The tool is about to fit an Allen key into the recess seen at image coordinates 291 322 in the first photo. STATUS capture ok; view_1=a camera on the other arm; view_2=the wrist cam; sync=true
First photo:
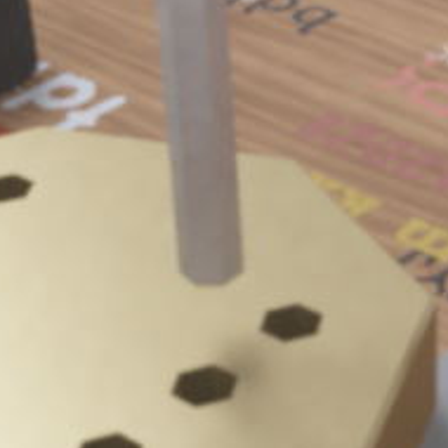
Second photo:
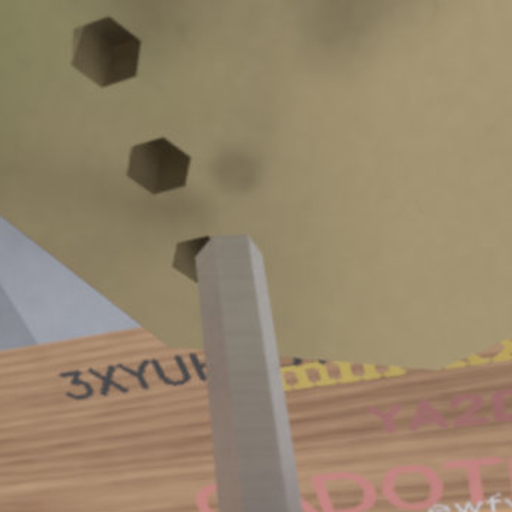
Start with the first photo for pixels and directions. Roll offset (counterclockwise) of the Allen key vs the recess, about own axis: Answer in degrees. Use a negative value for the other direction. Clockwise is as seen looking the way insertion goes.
-22
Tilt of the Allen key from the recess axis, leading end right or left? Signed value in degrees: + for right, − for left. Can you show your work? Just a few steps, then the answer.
Leading end at (212, 275)
30 mm back along its center line: (195, 63)
If it were straight, that would be at (192, 79)
The difference has a component of 3.2 px right
At about 7.96 px/mm, that's 3.2 / 7.96 = 0.4 mm
Its tail end leans asin(0.4 / 30) = 1° that way, so its leading end points left
Answer: -1
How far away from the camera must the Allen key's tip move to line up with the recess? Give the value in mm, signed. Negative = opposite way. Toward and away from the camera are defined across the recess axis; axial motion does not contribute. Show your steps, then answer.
The first photo: leading end at (212, 275), recess at (291, 322)
The second photo: leading end at (228, 253), recess at (201, 259)
Let g be the gap along the axis, d the offset away from the first photo's camera, and s the offset to the right in the first photo
s ≈ -10.3 mm
In the first photo it looks 7.1 mm out along the axis: 0.81 g + 0.59 d + 0.02 s = 7.1
In the second photo it looks 3.5 mm across the axis (right is positive): 0.93 d - 0.36 s = 3.5
Solving: g = 9.2 mm, d = -0.2 mm
Answer: 0.2
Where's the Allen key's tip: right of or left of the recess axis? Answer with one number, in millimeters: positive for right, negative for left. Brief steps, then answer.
Leading end at (212, 275), recess at (291, 322)
Gap along the axis ≈ 9.1 mm
Pushed straight in, it lands at (217, 329)
Its miss has a component of 74.2 px left
Scale that way ≈ 7.23 px/mm
Offset = 74.2 / 7.23 = 10.3 mm
Answer: -10.3
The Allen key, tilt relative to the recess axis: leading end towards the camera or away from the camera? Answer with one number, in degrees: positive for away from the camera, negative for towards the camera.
-9
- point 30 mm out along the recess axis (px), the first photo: (278, 135)
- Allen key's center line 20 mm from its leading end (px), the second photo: (243, 372)
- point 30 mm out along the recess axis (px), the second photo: (184, 416)
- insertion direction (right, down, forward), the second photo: [0.13, -0.73, 0.67]
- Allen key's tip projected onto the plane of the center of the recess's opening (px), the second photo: (231, 211)
